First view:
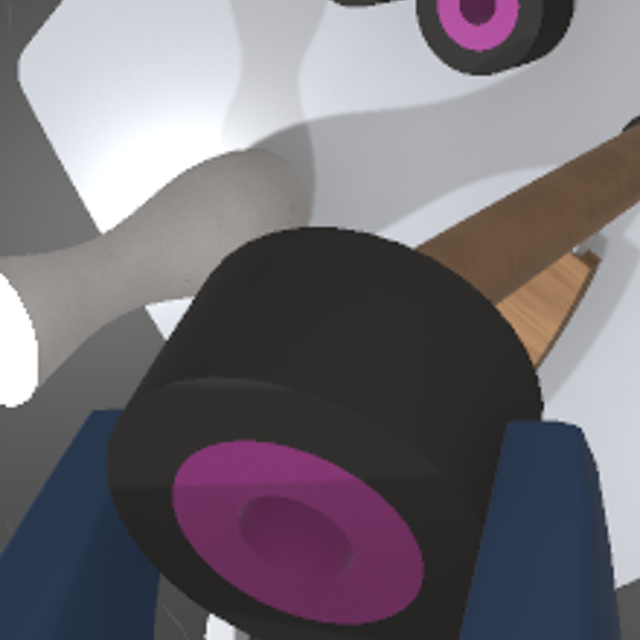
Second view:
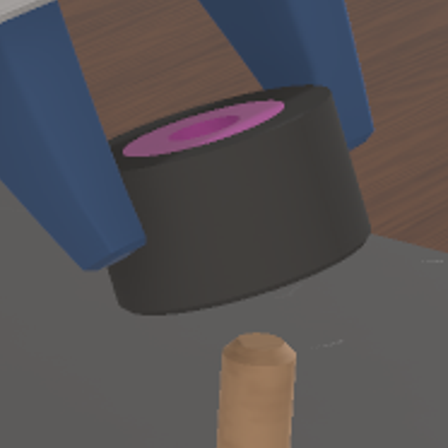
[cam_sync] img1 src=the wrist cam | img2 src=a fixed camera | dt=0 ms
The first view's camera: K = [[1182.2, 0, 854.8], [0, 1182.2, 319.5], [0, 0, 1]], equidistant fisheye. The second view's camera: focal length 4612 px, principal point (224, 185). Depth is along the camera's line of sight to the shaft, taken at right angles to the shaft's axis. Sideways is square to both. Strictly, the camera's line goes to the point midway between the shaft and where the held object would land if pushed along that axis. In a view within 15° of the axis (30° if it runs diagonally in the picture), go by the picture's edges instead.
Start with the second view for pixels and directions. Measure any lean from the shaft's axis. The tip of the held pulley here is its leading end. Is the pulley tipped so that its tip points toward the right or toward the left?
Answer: Its tip points toward the right.
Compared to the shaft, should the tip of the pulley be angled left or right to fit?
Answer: Left.
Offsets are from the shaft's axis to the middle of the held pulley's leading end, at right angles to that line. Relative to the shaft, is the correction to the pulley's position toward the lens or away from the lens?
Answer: Toward the lens
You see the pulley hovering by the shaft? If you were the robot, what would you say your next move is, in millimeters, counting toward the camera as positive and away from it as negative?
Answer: +2.7 mm
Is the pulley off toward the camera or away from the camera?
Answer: away from the camera
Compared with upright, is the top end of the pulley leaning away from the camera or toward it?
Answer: away
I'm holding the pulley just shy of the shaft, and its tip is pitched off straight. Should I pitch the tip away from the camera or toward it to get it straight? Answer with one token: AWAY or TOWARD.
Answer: AWAY
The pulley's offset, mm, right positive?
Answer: -2.2 mm
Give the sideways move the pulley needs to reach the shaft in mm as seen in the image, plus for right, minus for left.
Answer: +2.2 mm
